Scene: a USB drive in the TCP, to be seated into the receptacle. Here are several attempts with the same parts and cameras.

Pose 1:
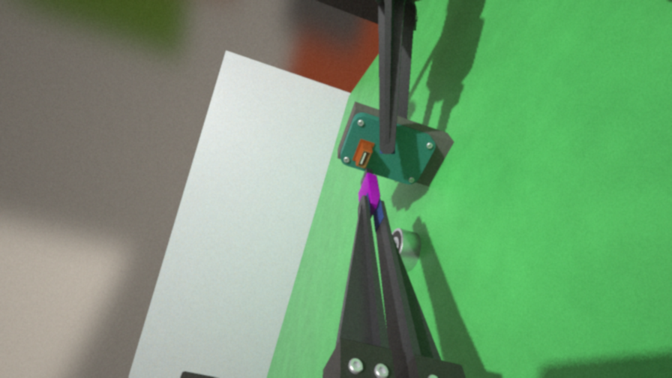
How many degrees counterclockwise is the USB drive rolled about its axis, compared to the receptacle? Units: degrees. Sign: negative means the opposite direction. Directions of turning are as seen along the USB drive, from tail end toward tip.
0
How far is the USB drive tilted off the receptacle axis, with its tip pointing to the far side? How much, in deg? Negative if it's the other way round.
0
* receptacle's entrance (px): (364,159)
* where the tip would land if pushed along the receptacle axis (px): (364,159)
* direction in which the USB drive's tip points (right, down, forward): [0.02, -0.52, 0.85]
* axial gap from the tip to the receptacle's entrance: 2.58 cm

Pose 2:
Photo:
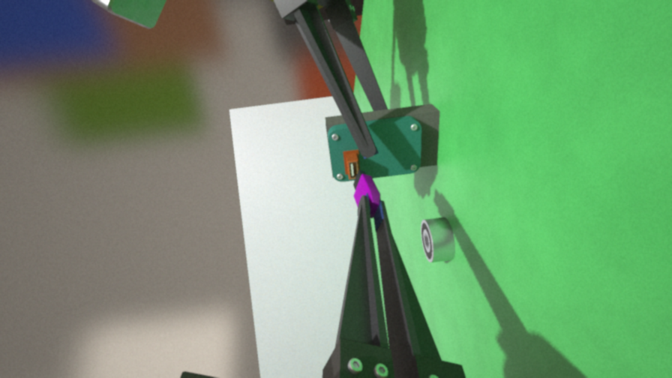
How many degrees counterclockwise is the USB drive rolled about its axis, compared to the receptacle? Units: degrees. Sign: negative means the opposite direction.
-25
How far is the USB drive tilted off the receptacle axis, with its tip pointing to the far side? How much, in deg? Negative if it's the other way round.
0
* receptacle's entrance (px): (353,170)
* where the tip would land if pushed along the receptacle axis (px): (357,170)
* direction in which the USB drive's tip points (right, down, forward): [-0.13, -0.48, 0.87]
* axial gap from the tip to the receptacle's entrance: 1.14 cm

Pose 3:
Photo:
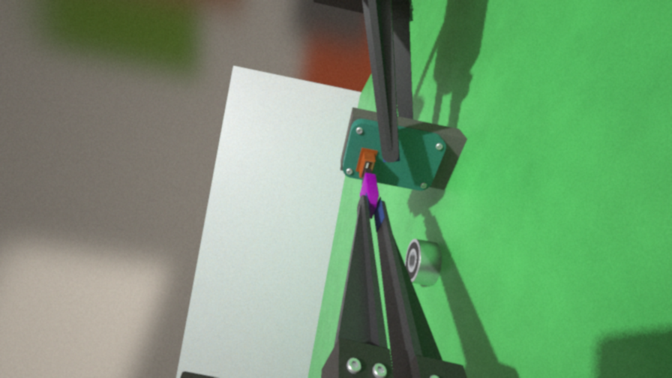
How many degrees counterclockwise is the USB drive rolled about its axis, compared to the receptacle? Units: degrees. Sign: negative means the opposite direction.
0
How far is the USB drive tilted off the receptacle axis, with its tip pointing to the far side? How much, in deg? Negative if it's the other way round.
0
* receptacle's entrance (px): (367,169)
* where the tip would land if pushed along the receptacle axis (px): (366,174)
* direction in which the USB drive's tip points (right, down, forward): [0.02, -0.52, 0.85]
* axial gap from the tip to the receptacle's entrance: 0.24 cm
